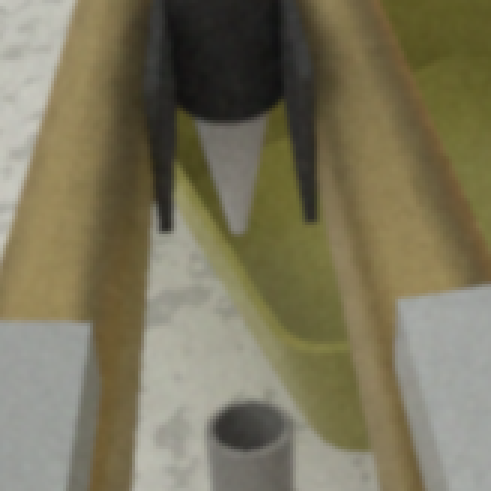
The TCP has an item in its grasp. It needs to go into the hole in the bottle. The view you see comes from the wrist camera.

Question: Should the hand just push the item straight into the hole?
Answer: Yes. It's lined up and straight, so guide it straight in.
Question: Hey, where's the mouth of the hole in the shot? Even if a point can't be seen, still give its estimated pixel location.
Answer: (249, 426)
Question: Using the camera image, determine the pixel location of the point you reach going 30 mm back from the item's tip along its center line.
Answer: (226, 46)
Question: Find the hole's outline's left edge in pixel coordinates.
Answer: (212, 429)
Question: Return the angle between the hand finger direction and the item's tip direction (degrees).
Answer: 90 degrees
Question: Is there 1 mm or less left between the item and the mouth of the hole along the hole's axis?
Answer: no
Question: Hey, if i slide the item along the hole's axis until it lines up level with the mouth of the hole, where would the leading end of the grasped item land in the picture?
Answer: (250, 426)
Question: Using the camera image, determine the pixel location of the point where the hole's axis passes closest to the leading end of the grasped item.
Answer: (236, 228)
